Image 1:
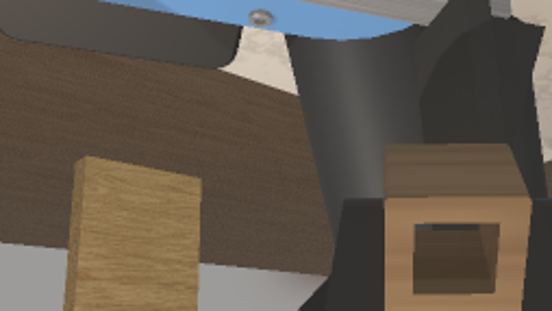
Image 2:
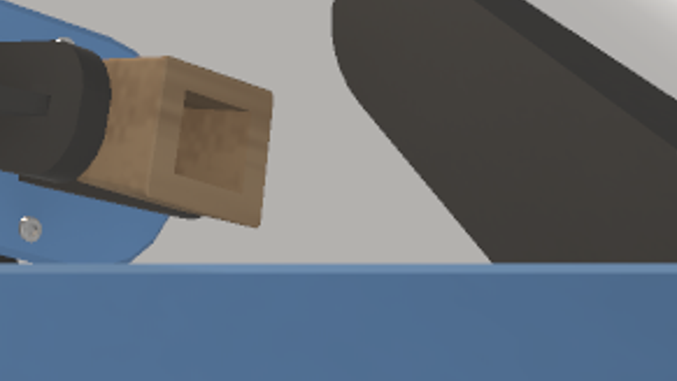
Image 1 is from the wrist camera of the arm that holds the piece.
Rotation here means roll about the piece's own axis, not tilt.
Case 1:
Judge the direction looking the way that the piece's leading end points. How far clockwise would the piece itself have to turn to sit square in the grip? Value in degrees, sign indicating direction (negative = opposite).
0
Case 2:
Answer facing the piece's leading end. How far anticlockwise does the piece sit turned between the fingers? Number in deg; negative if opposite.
0
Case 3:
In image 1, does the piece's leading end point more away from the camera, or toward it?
Away
